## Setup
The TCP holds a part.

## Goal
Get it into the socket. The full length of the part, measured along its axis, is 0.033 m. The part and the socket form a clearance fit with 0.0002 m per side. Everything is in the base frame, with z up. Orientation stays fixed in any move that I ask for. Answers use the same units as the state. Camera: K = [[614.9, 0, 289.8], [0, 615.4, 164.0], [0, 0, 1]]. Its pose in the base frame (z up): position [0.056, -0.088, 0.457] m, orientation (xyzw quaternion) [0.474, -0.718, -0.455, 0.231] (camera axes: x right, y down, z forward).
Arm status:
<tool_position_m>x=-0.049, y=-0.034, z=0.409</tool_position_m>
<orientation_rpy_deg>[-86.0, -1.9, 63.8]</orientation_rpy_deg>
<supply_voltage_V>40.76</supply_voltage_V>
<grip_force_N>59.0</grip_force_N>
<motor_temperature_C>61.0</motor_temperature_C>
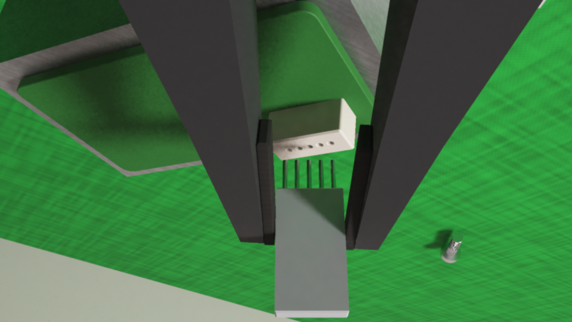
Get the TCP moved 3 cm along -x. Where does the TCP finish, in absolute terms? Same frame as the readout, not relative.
x=-0.079, y=-0.034, z=0.409
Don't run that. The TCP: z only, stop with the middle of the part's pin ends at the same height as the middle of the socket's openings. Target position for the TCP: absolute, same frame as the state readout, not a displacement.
x=-0.049, y=-0.034, z=0.404
